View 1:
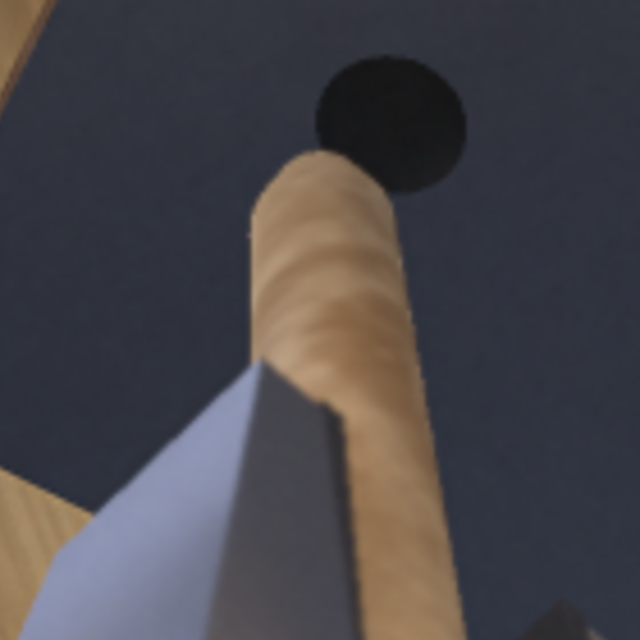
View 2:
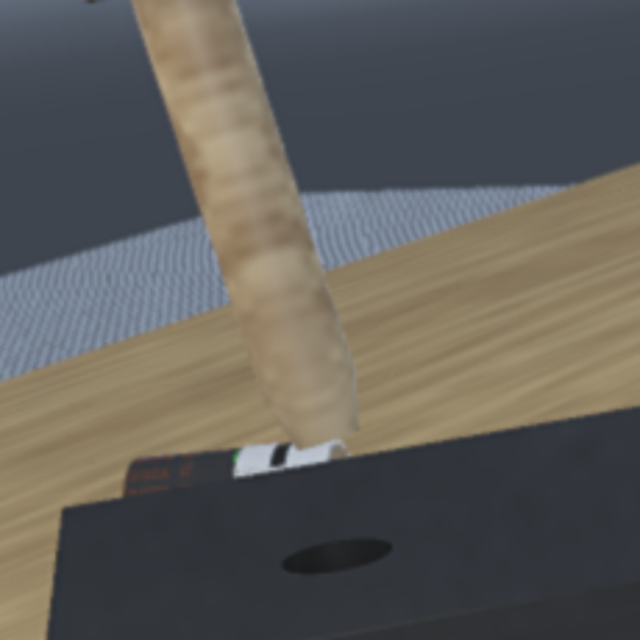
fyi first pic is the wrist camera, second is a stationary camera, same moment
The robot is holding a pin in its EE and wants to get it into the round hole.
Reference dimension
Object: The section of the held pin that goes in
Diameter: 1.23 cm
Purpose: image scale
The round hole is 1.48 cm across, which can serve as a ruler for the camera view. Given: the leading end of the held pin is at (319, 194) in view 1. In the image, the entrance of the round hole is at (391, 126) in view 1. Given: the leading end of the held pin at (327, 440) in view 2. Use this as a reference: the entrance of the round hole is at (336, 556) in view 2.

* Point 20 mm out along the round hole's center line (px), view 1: (359, 223)
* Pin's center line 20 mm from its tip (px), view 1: (328, 296)
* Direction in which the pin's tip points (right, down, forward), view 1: [-0.12, -0.29, 0.95]
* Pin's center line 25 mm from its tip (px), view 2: (266, 252)
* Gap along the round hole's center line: 16.3 mm
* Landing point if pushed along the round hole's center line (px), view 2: (348, 562)
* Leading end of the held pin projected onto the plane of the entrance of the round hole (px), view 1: (348, 117)
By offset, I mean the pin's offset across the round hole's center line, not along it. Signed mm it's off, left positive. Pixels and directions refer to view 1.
4.1 mm
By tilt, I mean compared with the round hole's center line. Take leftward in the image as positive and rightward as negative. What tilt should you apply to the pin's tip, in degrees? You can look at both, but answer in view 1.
-10°
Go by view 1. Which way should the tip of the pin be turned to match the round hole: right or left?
Right
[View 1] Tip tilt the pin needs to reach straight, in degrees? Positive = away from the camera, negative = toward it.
-7°
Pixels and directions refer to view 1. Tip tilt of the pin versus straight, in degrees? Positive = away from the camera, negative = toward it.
+7°
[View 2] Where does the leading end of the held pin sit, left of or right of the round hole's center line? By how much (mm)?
1.4 mm right
